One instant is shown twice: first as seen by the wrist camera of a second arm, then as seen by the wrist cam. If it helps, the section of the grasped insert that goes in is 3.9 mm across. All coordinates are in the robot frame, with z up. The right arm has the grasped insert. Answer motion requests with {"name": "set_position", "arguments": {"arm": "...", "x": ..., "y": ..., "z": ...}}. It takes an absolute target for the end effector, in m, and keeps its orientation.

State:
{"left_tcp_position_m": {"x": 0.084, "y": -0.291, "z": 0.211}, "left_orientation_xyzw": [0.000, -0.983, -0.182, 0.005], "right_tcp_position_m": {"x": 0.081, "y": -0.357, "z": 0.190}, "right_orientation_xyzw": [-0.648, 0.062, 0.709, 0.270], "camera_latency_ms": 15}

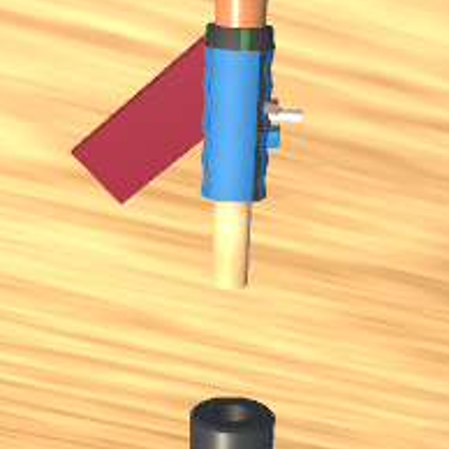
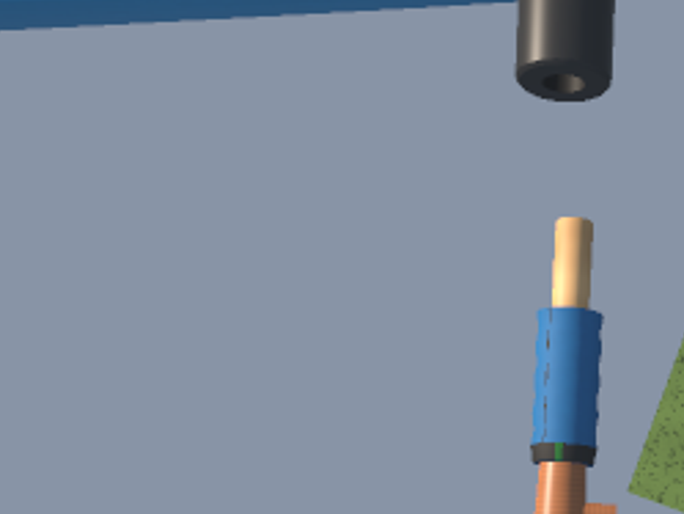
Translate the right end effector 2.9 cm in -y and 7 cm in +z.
{"name": "set_position", "arguments": {"arm": "right", "x": 0.081, "y": -0.386, "z": 0.260}}

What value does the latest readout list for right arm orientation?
[-0.648, 0.062, 0.709, 0.270]
